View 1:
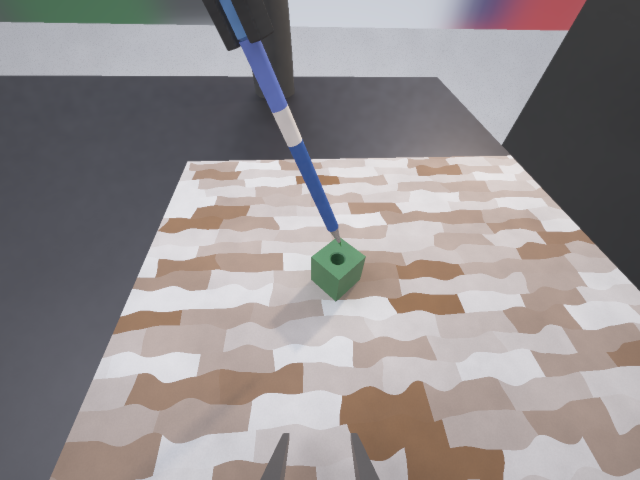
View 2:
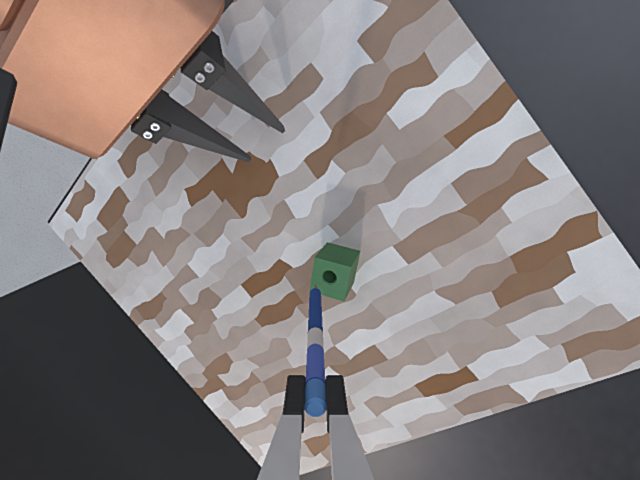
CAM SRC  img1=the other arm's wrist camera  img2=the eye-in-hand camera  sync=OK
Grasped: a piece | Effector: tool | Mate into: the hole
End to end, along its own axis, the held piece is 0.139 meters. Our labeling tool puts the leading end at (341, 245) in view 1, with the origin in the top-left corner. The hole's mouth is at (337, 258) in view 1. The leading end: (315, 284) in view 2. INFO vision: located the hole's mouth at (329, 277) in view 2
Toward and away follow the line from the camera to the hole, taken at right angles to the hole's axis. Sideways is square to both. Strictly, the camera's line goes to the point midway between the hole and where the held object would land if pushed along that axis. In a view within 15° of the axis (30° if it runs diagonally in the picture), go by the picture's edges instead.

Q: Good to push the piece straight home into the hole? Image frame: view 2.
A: Not yet. Swing the piece's rear end 11° left and 18° away from the camera, pivoting on its leading end. Move the piece 5.3 mm right and 1.7 mm away from the camera. Then slide it straight in.
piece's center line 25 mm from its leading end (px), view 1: (329, 220)
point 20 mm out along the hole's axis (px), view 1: (339, 241)
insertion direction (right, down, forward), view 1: [-0.02, 0.65, 0.76]
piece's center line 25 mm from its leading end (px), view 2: (315, 296)
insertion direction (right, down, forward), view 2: [0.33, -0.36, 0.87]
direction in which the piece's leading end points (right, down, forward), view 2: [0.00, -0.21, 0.98]
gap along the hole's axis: 22.2 mm
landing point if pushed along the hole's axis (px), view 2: (324, 271)
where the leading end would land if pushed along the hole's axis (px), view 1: (338, 264)
